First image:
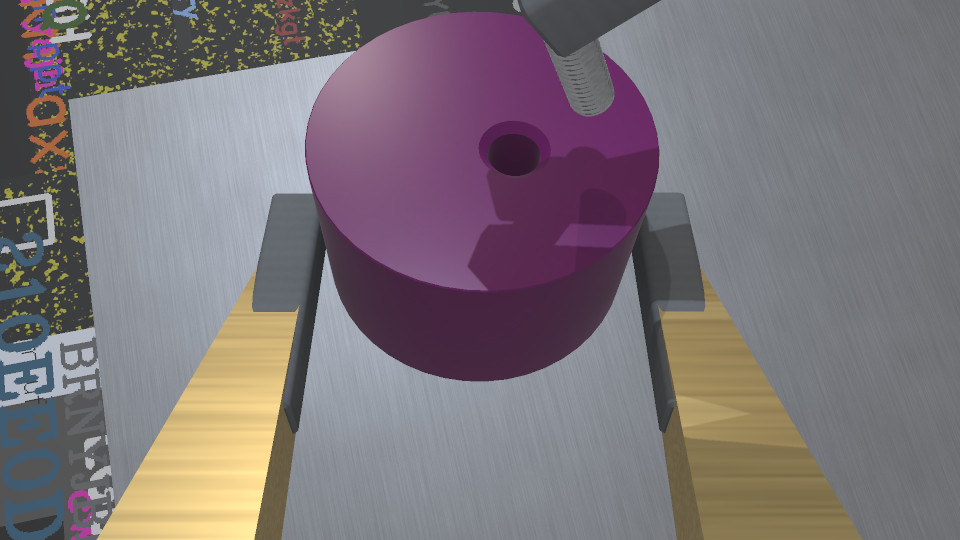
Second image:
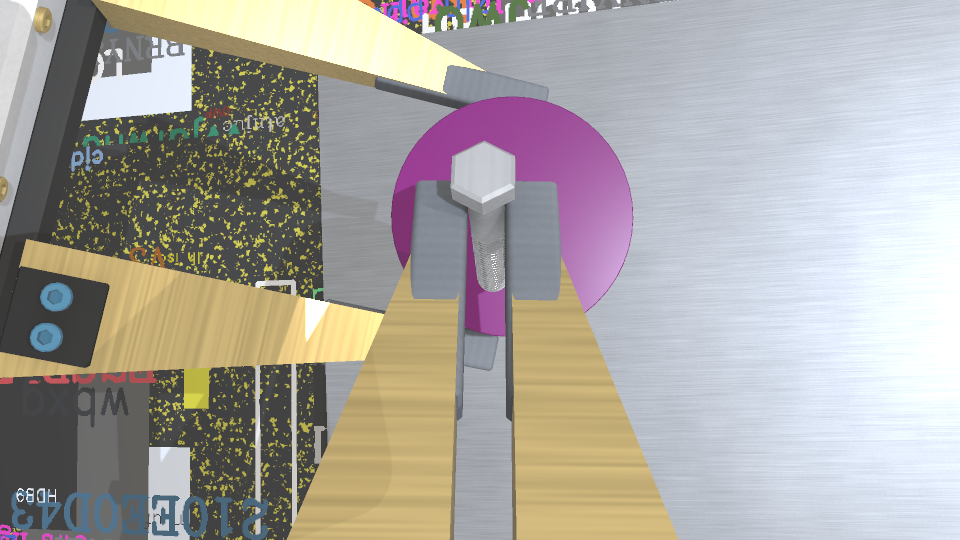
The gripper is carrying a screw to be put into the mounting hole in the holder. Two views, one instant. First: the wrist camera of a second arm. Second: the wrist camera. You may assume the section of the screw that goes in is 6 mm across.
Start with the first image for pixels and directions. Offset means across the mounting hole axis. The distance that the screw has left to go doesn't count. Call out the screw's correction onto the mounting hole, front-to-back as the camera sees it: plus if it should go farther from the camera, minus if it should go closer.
-2.5 mm
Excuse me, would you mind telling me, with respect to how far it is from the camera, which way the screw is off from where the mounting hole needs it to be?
Too far from the camera
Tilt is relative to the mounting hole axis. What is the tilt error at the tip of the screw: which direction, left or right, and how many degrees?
Right, 18.6°
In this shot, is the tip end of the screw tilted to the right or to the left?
It's tilted to the right.
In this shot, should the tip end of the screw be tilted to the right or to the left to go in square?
It should be tilted to the left.
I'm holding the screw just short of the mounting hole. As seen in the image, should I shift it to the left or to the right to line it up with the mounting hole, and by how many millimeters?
To the left, 9.0 mm
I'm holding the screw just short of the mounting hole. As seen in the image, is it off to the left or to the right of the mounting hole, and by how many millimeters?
To the right, 9.0 mm
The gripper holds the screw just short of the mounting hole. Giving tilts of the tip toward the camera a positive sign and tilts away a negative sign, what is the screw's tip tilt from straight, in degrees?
-10.7°
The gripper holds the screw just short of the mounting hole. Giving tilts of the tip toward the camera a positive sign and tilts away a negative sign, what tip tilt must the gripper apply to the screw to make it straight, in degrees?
+10.7°
